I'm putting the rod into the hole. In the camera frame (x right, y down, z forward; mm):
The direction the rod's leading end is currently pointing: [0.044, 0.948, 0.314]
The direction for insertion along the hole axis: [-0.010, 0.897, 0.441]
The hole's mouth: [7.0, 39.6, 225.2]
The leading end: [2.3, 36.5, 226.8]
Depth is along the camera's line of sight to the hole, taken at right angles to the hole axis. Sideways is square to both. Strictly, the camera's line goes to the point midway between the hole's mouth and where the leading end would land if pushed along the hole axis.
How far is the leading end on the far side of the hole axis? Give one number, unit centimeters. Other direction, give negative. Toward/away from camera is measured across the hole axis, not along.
+0.26
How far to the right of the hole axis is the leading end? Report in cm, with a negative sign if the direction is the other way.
-0.48
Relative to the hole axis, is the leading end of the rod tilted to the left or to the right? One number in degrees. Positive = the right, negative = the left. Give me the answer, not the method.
+3
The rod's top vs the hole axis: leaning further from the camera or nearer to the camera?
further
